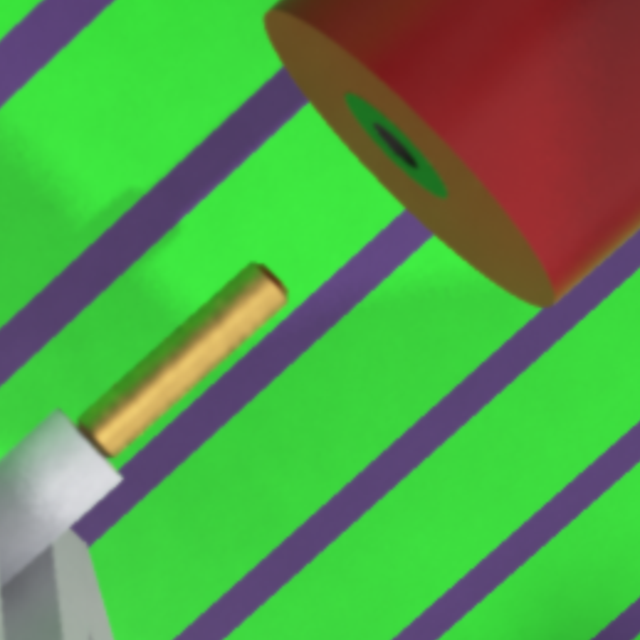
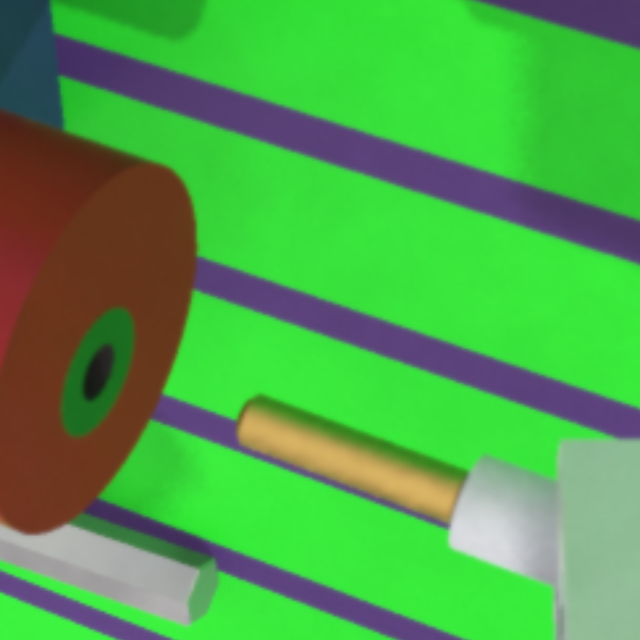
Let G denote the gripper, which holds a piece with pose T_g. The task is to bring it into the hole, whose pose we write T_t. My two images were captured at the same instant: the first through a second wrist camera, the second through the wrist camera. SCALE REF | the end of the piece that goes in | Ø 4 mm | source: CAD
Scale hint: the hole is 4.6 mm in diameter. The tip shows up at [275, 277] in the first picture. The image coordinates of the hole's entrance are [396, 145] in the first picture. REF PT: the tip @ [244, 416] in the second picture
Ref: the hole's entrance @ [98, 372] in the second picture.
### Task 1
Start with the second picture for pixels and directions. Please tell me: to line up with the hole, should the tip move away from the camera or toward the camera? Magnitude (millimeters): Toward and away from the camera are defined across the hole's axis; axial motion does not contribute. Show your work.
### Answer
The second picture: tip at [244, 416], hole at [98, 372]
The first picture: tip at [275, 277], hole at [396, 145]
Let g be the gap along the axis, d the offset away from the second picture's camera, and s the offset downward in the second picture
s ≈ -0.7 mm
In the second picture it looks 11.0 mm out along the axis: 0.91 g + 0.4 d = 11.0
In the first picture it looks 1.2 mm across the axis (down is positive): -1.0 d + 0.01 s = 1.2
Solving: g = 12.6 mm, d = -1.2 mm
So: away, 1.2 mm
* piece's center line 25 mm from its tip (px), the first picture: [19, 506]
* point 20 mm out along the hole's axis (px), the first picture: [186, 333]
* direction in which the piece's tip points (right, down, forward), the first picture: [0.73, -0.68, -0.09]
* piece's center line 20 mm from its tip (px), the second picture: [495, 510]
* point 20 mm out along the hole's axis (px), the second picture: [337, 462]
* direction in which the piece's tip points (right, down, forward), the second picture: [-0.92, -0.32, 0.24]
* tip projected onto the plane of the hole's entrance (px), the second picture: [95, 360]
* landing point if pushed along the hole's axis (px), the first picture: [406, 159]
